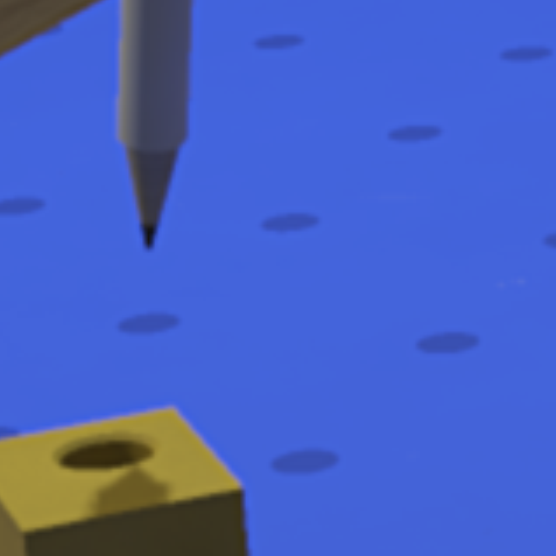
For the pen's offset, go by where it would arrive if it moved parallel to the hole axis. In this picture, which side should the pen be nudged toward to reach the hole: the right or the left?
It should be nudged toward the left.
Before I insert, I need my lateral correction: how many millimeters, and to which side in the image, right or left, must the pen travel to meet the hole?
8 mm, left
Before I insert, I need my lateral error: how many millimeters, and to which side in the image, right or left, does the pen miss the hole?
8 mm, right
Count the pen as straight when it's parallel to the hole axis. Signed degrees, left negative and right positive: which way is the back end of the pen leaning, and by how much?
+6°
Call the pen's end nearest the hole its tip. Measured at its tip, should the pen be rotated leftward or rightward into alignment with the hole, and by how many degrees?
Rightward, 6°
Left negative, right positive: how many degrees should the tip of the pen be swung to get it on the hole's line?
6°
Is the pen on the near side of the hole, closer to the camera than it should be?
No
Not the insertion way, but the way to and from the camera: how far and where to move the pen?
2 mm closer to the camera
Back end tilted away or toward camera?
toward
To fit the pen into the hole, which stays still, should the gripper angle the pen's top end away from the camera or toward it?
Angle the top end 11 degrees away from the camera.
